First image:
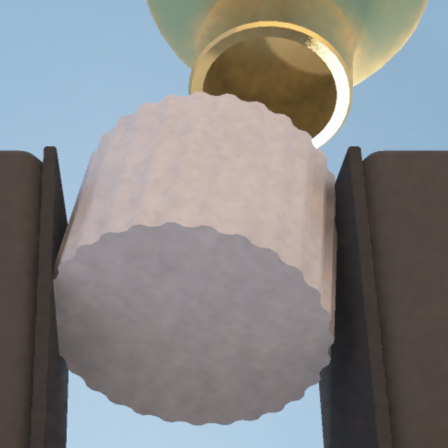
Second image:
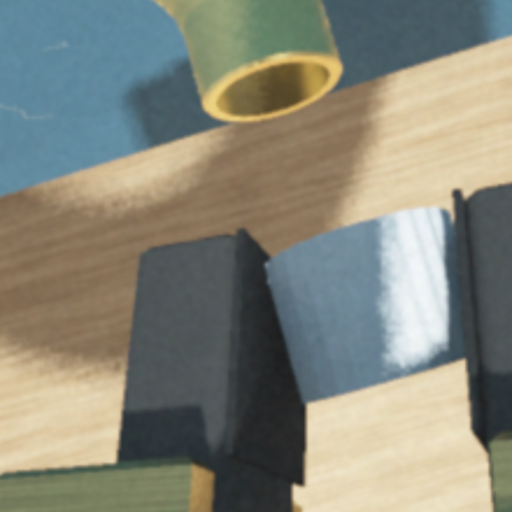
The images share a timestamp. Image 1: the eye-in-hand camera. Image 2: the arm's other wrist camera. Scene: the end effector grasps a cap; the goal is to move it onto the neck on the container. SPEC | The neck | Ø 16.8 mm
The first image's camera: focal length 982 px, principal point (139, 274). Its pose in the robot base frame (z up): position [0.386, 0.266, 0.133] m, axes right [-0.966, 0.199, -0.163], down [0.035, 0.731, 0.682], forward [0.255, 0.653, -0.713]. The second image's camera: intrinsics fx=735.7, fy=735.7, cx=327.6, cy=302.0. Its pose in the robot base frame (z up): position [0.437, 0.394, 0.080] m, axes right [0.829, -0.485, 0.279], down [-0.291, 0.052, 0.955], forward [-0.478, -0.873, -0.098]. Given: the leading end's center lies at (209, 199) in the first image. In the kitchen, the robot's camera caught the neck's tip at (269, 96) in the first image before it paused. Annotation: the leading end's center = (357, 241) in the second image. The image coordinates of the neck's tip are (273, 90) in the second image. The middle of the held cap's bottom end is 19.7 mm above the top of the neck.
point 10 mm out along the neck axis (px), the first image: (261, 154)
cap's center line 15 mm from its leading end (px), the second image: (394, 367)
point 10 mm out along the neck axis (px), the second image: (297, 171)
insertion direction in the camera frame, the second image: [-0.28, -0.96, 0.10]
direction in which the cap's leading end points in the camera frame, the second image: [-0.28, -0.96, 0.10]
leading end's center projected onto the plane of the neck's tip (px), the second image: (309, 82)
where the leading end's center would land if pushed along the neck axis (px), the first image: (231, 78)
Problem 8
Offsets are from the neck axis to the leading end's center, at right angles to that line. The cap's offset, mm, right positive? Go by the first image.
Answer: -4.1 mm
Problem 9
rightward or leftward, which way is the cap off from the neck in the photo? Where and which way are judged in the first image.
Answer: leftward
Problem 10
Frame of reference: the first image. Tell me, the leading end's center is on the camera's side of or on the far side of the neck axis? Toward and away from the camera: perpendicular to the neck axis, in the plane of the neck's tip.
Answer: camera's side
